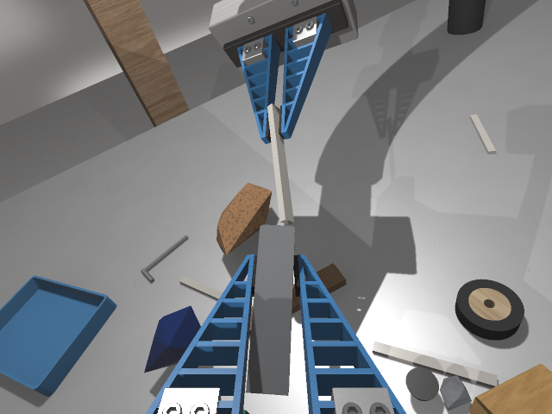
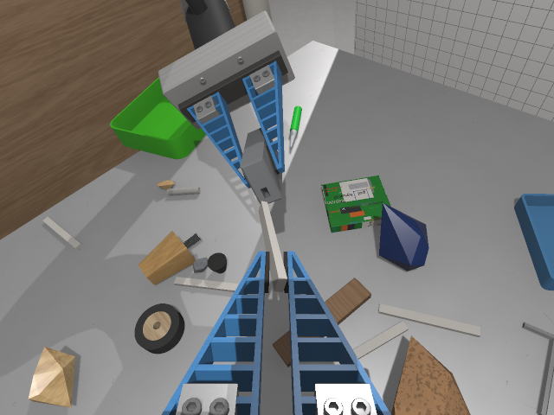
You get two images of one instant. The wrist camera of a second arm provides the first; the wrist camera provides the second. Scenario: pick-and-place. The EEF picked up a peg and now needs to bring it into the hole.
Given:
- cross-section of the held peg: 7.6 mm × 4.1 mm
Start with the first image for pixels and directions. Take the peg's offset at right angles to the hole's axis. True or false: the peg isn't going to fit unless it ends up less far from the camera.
True
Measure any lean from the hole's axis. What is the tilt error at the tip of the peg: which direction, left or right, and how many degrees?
Right, 9°
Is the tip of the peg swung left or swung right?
It's swung right.
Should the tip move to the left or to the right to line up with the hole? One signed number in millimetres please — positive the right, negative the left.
-3
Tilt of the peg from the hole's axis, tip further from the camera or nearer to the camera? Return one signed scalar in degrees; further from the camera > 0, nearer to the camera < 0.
1
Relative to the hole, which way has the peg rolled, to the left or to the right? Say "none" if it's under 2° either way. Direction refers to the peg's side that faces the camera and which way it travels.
left
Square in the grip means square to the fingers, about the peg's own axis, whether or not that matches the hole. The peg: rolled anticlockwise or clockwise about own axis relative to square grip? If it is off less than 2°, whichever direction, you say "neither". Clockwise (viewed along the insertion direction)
clockwise
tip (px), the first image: (287, 222)
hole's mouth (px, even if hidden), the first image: (280, 240)
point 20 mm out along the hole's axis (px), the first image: (282, 207)
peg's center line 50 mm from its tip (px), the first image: (278, 147)
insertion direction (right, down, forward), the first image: [-0.06, 0.91, -0.41]
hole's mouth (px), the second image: (265, 193)
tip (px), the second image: (262, 206)
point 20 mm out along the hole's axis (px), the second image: (264, 207)
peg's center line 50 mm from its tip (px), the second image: (272, 247)
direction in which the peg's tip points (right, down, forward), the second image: [-0.14, -0.43, 0.89]
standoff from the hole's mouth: 12 mm
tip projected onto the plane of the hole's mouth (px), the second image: (263, 197)
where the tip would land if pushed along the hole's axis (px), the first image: (286, 242)
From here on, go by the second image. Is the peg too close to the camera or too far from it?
Too far
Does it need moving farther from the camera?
No.
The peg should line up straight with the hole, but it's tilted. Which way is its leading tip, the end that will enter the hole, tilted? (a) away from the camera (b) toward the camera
a
